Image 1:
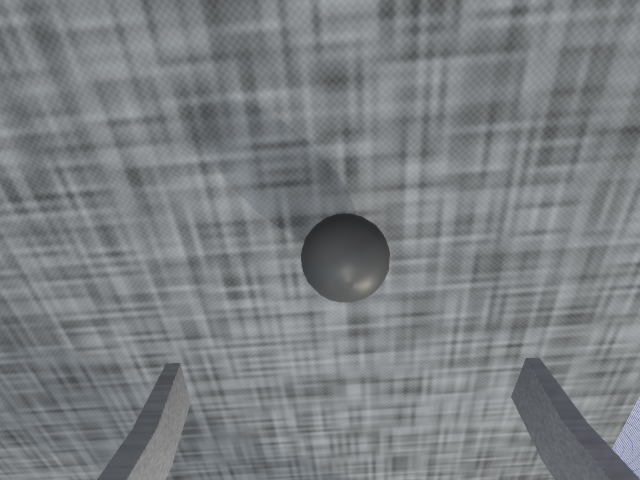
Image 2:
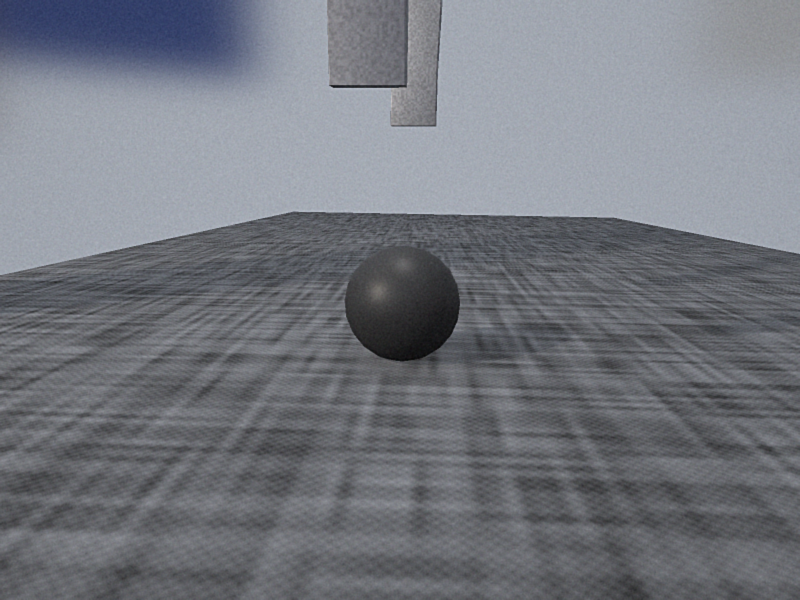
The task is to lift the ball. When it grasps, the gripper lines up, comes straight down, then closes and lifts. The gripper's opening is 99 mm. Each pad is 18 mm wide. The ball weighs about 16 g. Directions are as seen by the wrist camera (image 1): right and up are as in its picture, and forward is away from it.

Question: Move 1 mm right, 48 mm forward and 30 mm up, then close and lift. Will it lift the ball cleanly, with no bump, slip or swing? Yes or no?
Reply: Yes

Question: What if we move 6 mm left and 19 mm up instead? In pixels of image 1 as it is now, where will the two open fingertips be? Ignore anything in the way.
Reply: (164, 320) and (496, 315)

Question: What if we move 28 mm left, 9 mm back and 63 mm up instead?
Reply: (73, 166) and (433, 162)

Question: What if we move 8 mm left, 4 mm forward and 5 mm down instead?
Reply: (163, 395) and (485, 390)

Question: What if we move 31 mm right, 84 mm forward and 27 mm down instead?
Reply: (303, 377) and (498, 374)

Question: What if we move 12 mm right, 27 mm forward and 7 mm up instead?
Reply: (242, 337) and (513, 333)

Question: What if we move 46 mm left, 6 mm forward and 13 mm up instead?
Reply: (45, 334) and (363, 330)

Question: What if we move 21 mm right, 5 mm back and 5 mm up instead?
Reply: (253, 371) and (601, 365)
